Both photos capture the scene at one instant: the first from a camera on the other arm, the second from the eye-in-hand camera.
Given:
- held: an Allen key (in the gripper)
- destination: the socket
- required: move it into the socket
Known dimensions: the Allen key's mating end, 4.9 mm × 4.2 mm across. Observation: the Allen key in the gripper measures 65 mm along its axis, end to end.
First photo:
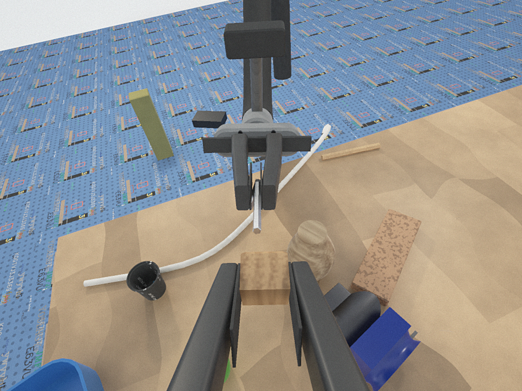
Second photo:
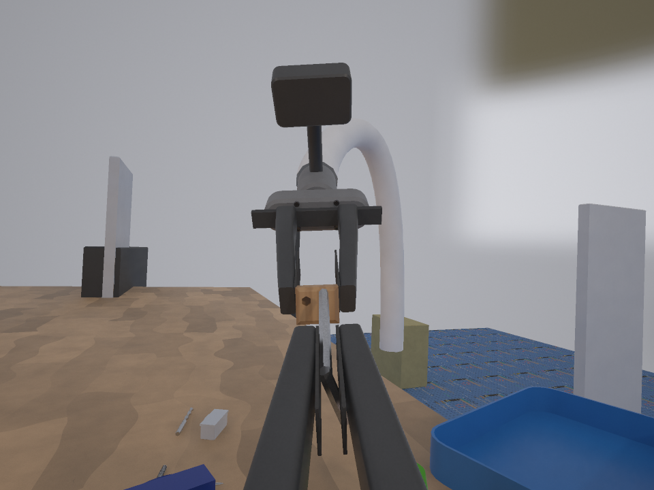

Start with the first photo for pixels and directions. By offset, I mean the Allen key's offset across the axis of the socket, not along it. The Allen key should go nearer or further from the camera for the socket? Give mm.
Further, 5.6 mm.

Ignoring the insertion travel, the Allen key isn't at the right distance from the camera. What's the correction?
Move it farther from the camera.

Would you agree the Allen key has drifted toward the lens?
Yes

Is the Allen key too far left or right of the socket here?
left

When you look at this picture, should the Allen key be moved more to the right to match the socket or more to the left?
right

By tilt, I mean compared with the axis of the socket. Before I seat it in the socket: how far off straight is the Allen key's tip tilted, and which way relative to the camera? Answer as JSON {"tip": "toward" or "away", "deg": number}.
{"tip": "toward", "deg": 23}

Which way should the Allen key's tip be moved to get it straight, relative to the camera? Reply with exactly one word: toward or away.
away
